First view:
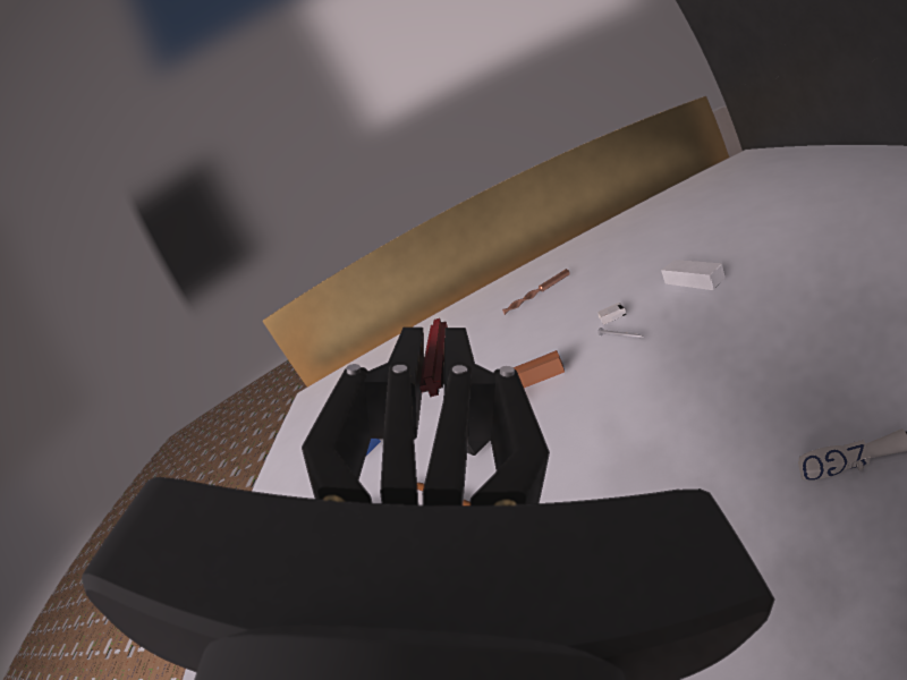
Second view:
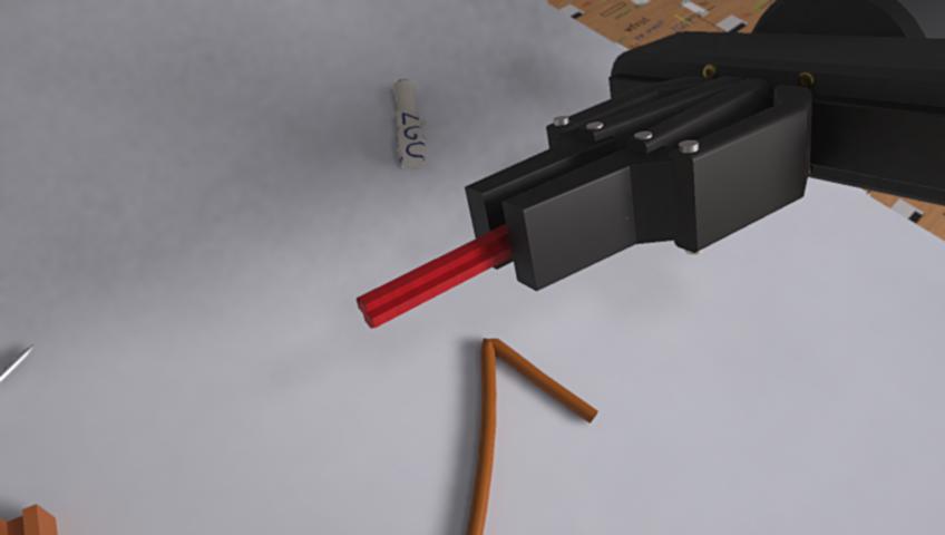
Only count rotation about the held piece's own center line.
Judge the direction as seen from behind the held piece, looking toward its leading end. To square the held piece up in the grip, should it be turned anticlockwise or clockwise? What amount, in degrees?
clockwise, 17°
